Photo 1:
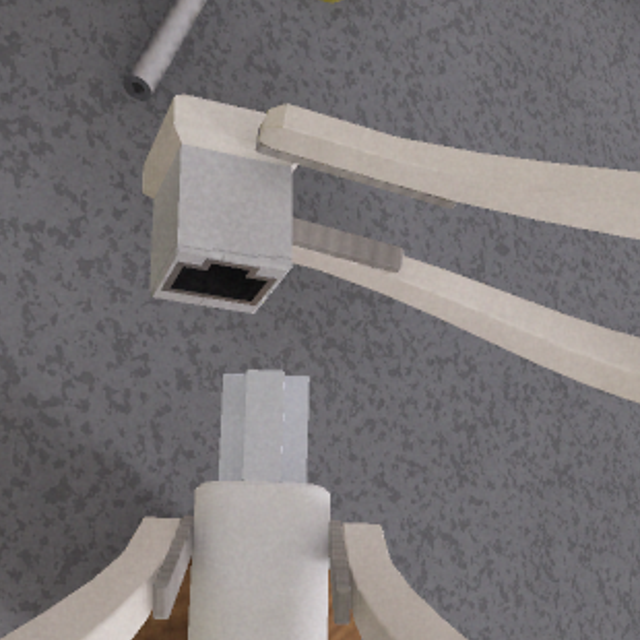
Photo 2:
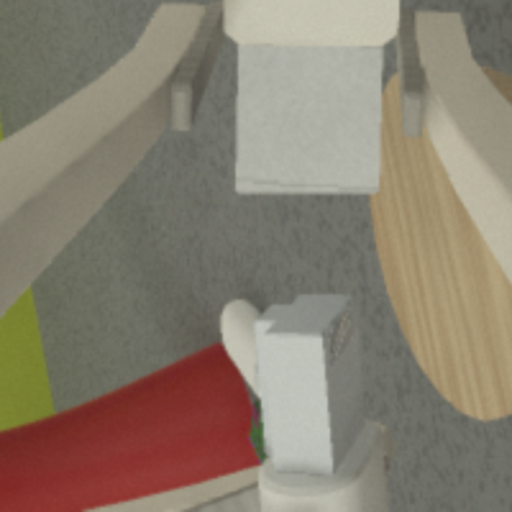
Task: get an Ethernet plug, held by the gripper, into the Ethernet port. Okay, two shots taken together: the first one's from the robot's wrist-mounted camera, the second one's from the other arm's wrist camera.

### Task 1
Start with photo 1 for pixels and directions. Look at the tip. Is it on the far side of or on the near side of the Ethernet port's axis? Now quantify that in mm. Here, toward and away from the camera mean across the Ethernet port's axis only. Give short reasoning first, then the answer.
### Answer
Photo 1: tip at (266, 380), Ethernet port at (218, 284)
Photo 2: tip at (310, 313), Ethernet port at (305, 175)
Let g be the gap along the axis, d the offset away from photo 1's camera, and s the offset to the right in photo 1
s ≈ 6.9 mm
In photo 1 it looks 12.9 mm out along the axis: 0.89 g + 0.45 d - 0.01 s = 12.9
In photo 2 it looks 0.8 mm across the axis (right is positive): 0.96 d - 0.28 s = 0.8
Solving: g = 13.1 mm, d = 2.8 mm
Final answer: far side, 2.8 mm

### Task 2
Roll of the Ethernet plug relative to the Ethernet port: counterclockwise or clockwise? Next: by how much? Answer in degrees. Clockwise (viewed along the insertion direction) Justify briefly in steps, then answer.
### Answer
Across its tip, its midline runs from (224, 379) to (308, 382)
Matched to the Ethernet port, that would run from (226, 375) to (305, 386)
So it's rolled about 21° counterclockwise
Final answer: counterclockwise, 21°

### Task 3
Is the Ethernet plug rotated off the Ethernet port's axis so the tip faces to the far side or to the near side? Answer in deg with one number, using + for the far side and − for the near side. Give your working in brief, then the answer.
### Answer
If it were straight, the Ethernet plug would be seen about 69° from end-on
It's seen about 74° from end-on
Its rear end leans 74 - 69 = 5° to the far side, so its tip points to the near side
Final answer: -5

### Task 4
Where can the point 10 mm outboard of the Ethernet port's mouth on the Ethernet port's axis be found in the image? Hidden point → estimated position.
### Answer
(216, 350)

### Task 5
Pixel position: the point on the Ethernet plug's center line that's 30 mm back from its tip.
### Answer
(258, 600)

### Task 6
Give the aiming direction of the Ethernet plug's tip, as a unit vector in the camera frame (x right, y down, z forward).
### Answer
[0.03, -0.97, 0.22]

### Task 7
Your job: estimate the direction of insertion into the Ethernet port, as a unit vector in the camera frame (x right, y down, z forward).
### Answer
[0.00, -0.95, 0.32]

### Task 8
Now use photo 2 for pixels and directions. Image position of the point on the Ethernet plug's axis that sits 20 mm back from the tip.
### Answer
(325, 493)

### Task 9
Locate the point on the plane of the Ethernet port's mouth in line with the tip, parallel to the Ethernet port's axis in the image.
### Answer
(312, 193)

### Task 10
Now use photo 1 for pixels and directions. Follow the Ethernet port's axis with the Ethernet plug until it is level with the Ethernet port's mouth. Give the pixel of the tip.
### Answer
(267, 294)

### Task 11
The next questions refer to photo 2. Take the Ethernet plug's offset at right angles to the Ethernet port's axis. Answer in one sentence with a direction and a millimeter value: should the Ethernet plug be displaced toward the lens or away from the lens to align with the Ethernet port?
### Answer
It should be displaced 7.4 mm away from the lens.
